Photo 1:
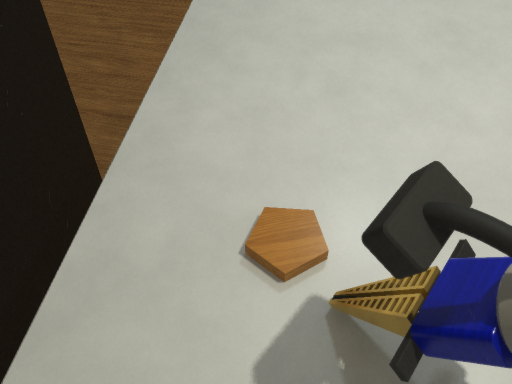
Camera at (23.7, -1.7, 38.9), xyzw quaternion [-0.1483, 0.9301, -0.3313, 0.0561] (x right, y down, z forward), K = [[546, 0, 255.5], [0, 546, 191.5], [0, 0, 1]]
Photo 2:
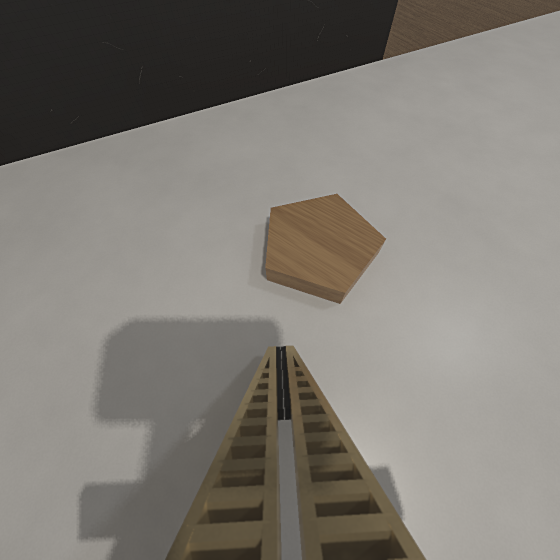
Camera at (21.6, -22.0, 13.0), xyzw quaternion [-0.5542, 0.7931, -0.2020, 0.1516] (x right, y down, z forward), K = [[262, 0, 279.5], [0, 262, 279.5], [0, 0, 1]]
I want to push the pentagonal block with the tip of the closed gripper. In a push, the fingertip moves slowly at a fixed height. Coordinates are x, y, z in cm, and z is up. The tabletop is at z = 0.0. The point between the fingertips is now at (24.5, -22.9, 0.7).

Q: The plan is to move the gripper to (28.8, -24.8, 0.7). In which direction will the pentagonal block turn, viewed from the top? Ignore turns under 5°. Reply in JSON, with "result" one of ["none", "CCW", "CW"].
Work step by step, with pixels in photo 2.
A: The push goes from (281, 351) to (286, 265).
In photo 2, it goes mostly up.
The center of mass is at (319, 244).
The push's line passes left of the center of mass.
Pushing up, left of the center of mass, turns it clockwise.
Answer: {"result": "CW"}

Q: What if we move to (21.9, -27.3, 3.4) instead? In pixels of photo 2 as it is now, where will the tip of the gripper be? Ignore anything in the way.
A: (419, 357)
